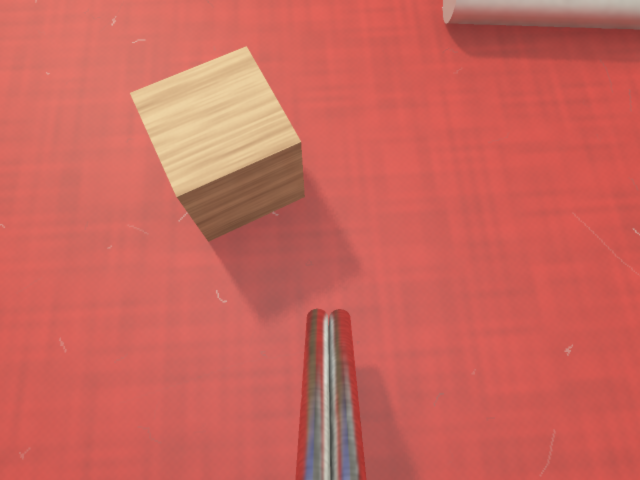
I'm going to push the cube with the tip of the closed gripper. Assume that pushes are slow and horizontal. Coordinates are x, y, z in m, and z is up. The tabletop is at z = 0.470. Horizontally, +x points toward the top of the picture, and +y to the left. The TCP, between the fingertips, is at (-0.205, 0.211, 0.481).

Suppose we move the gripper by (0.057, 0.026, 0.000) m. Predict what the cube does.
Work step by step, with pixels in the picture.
The push goes from (327, 342) to (249, 170).
In the picture, it goes mostly up.
The center of mass is at (226, 150). Projected to the push's height, it's at (230, 161).
The push's line passes right of the center of mass.
Pushing up, right of the center of mass, turns it counterclockwise.
Answer: It slides, and turns counterclockwise by about 15° (seen from above).

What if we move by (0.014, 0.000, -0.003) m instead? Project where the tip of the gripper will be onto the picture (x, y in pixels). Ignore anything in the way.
(327, 298)
